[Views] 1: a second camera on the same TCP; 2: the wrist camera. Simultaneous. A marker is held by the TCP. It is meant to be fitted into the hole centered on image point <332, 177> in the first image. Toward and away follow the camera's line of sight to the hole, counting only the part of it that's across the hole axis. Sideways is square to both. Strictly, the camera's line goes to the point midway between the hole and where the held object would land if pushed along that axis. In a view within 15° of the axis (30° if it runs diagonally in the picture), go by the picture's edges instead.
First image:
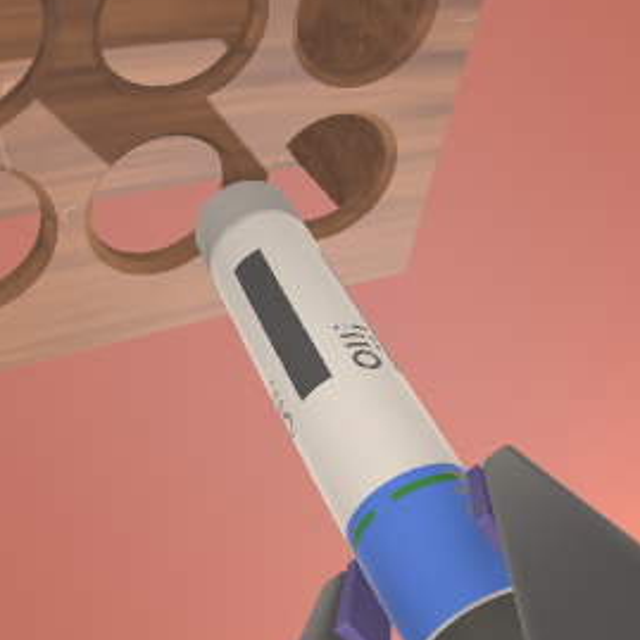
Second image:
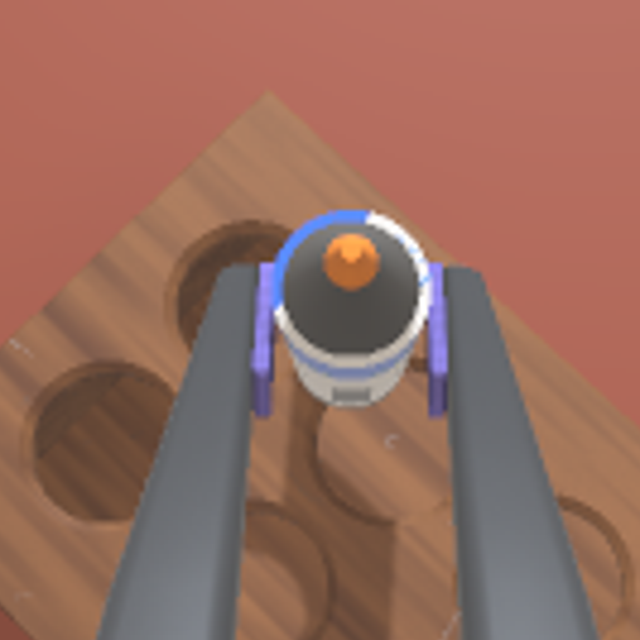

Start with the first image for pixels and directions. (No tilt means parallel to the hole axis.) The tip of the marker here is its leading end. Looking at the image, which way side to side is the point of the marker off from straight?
Right
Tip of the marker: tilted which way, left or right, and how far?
5° to the right
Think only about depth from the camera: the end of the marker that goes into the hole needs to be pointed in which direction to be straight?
Toward the camera
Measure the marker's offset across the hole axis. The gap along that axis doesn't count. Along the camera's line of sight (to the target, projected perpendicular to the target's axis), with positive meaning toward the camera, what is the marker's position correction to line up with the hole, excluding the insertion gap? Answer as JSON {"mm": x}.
{"mm": -7.5}
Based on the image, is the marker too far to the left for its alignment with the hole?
Yes
